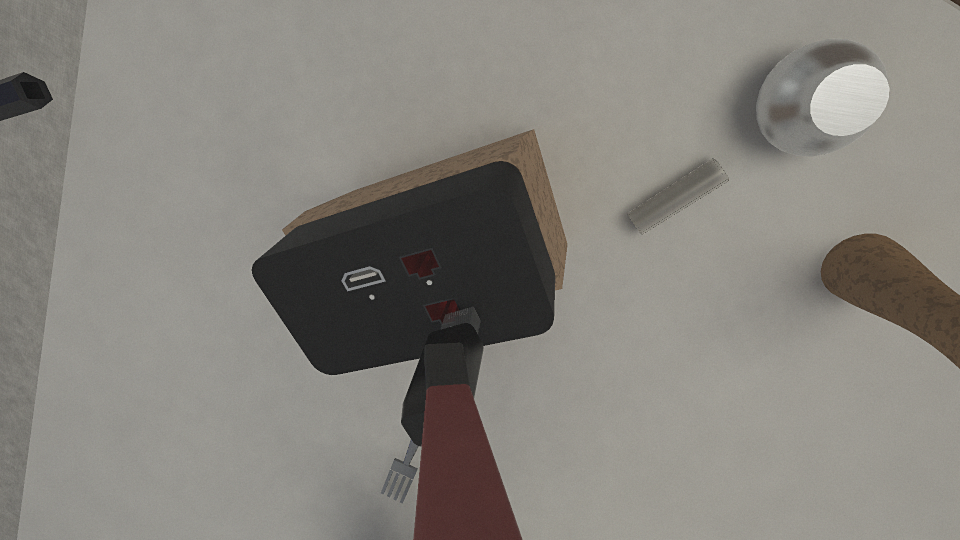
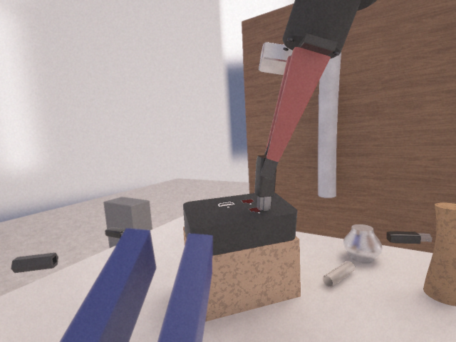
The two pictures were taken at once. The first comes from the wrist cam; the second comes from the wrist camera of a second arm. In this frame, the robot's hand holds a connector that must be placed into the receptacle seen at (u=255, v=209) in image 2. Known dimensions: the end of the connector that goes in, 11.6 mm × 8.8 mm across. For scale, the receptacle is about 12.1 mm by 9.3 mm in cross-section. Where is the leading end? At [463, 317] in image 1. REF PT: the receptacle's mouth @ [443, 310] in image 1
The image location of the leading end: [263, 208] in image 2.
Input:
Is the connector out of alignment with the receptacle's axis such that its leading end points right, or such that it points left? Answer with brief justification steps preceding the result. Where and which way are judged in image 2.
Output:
Leading end at [263, 208]
30 mm back along its center line: [265, 179]
If it were straight, that would be at [264, 180]
The difference has a component of 0.9 px right
At about 1.06 px/mm, that's 0.9 / 1.06 = 0.8 mm
Its back end leans asin(0.8 / 30) = 2° that way, so its leading end points left
=> Left
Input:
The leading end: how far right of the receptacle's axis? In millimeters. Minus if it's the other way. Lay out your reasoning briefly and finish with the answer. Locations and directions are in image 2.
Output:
Leading end at [263, 208], receptacle at [255, 209]
Gap along the axis ≈ 1.5 mm
Pushed straight in, it lands at [263, 210]
Its miss has a component of 8.1 px right
Scale that way ≈ 1.01 px/mm
Offset = 8.1 / 1.01 = 8.0 mm
=> +8.0
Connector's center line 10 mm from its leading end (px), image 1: [458, 333]
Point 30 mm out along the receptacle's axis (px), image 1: [421, 364]
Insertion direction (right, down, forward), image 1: [0.16, -0.49, 0.86]
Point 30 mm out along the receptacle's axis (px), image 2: [256, 181]
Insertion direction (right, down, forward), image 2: [0.01, 0.96, 0.29]
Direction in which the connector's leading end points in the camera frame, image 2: [-0.02, 0.96, 0.27]
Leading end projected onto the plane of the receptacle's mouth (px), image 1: [463, 314]
